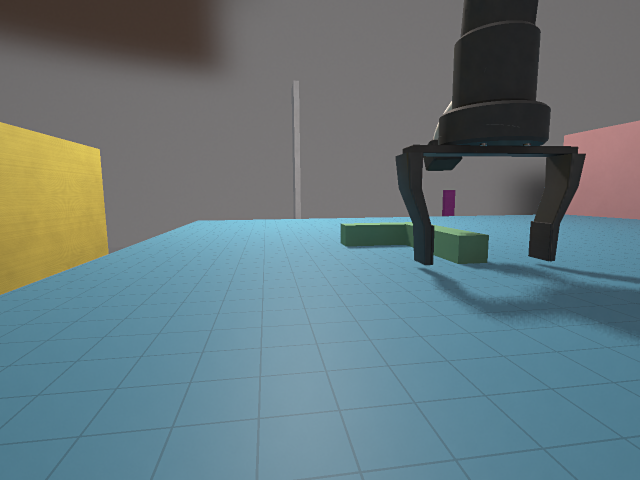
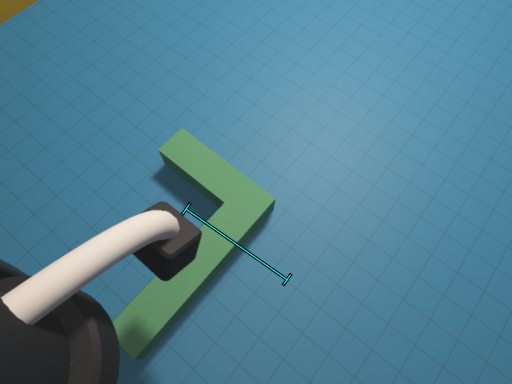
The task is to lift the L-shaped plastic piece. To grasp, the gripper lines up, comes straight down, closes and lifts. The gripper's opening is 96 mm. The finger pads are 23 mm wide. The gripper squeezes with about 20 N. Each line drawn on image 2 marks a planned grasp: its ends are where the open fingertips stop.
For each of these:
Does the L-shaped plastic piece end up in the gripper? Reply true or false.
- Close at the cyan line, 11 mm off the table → true
